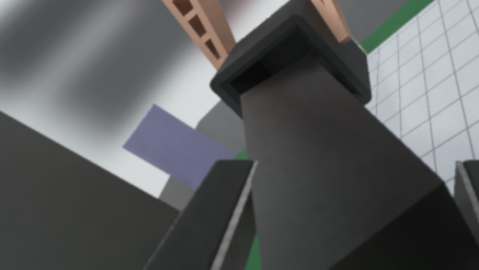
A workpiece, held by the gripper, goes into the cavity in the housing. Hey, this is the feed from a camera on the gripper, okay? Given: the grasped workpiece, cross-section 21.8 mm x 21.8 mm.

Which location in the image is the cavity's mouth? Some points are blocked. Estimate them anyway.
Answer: [291, 91]
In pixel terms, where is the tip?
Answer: [294, 105]
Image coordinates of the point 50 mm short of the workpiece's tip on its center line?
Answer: [341, 195]
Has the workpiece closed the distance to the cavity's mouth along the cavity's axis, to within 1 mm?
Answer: no
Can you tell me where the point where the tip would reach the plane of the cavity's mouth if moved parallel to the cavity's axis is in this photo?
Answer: [298, 86]
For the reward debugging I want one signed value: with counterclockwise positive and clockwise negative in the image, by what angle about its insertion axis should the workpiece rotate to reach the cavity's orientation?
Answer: 12.5°
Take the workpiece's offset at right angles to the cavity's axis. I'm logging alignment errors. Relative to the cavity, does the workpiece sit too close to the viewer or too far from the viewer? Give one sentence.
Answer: It sits too close to the viewer.
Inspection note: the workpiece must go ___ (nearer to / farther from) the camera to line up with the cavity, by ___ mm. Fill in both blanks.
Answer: Farther from, 2.1 mm
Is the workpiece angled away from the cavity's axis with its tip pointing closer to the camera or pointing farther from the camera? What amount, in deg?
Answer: farther, 16.0°
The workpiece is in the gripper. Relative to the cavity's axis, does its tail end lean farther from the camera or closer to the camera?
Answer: closer
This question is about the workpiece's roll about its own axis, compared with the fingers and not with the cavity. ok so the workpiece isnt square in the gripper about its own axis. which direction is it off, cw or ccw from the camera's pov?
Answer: ccw
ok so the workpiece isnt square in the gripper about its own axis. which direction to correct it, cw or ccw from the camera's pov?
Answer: cw
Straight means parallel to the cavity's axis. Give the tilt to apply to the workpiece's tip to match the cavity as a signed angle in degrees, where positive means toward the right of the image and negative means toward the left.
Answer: +12.6°
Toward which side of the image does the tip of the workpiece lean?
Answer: Left
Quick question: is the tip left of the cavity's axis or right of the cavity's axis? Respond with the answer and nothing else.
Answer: right
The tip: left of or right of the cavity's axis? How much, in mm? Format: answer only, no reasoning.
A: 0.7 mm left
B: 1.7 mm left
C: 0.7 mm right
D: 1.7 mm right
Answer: D
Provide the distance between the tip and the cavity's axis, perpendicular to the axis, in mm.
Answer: 2.7 mm
